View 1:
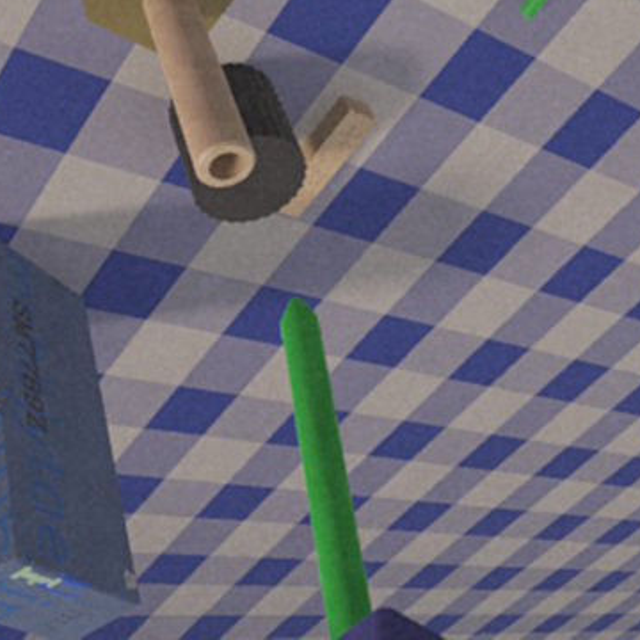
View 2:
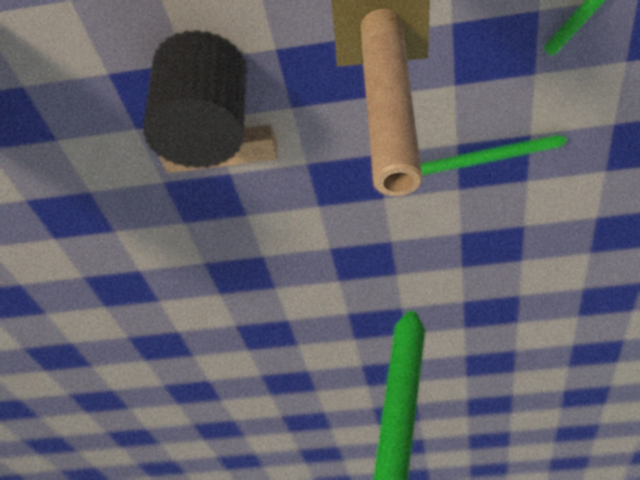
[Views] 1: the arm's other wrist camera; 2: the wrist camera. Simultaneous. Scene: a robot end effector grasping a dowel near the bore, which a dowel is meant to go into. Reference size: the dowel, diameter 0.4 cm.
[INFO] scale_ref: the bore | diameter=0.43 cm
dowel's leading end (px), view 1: [296, 301]
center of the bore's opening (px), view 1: [226, 166]
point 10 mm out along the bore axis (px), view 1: [247, 227]
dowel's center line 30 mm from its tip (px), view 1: [346, 594]
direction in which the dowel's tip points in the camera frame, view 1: [-0.16, -0.81, 0.56]
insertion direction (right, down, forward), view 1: [-0.29, -0.69, 0.66]
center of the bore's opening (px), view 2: [398, 182]
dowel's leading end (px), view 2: [412, 313]
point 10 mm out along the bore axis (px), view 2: [404, 238]
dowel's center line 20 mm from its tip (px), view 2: [393, 458]
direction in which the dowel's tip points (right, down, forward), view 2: [0.18, -0.81, 0.57]
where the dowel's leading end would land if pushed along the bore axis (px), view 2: [399, 196]
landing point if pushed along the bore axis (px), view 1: [248, 173]

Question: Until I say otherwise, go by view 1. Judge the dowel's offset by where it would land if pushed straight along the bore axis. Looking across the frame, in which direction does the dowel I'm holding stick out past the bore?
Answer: To the right.

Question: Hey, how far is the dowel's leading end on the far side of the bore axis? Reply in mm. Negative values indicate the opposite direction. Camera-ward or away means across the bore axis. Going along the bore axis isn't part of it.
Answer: 2

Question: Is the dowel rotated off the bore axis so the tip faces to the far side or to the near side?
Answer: near side

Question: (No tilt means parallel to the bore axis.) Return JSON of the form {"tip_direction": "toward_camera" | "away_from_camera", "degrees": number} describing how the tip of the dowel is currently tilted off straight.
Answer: {"tip_direction": "toward_camera", "degrees": 7}

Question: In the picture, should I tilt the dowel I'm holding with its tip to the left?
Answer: Yes

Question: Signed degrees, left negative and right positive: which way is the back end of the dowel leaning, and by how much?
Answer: -9°

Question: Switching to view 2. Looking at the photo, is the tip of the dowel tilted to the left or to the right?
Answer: To the right.

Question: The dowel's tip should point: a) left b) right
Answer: a
